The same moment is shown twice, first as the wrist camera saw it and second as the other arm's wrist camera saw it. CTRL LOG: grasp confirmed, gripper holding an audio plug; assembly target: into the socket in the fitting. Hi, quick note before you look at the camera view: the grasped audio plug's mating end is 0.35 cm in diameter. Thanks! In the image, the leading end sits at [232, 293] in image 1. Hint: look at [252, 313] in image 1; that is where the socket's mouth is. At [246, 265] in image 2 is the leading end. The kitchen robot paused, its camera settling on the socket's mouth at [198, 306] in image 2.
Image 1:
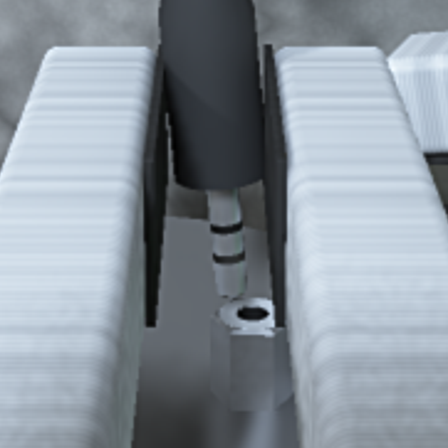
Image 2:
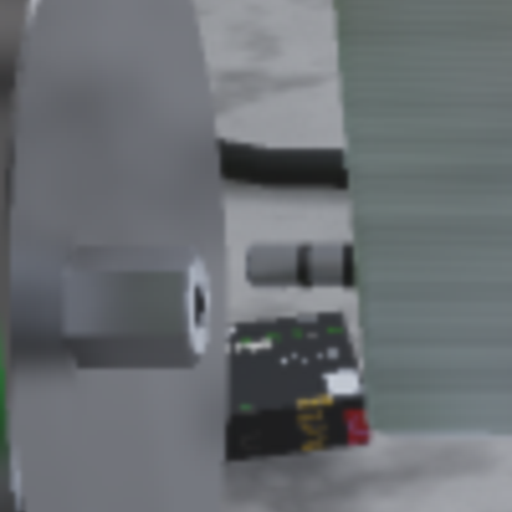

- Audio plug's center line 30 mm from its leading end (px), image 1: [208, 32]
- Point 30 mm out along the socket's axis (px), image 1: [254, 62]
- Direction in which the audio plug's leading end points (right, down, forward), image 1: [0.09, 0.98, 0.19]
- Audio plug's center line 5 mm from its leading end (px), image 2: [309, 265]
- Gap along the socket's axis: 3.7 mm
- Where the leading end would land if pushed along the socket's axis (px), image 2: [200, 266]
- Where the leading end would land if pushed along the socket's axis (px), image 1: [232, 323]
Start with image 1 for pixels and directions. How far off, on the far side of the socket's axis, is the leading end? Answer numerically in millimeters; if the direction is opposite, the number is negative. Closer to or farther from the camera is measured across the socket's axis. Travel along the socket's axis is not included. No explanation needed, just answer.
-2.4
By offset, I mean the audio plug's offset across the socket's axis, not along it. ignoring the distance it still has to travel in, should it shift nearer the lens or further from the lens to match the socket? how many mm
further from the lens, 2.4 mm
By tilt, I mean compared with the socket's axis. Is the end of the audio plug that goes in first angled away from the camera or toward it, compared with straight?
toward
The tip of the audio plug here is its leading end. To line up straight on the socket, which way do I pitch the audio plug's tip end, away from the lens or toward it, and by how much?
Away from the lens, 3°
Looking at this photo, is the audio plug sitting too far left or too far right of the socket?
It's sitting too far left.
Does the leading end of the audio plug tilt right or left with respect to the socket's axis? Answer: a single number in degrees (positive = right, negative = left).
5
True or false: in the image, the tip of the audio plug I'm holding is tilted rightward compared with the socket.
True
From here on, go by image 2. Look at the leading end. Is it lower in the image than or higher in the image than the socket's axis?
Higher
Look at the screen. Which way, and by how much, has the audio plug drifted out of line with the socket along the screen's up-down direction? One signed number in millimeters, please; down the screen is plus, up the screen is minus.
-3.1 mm
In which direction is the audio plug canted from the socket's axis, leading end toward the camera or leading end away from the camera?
Toward
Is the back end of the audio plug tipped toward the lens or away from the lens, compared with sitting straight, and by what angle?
Away from the lens, 6°
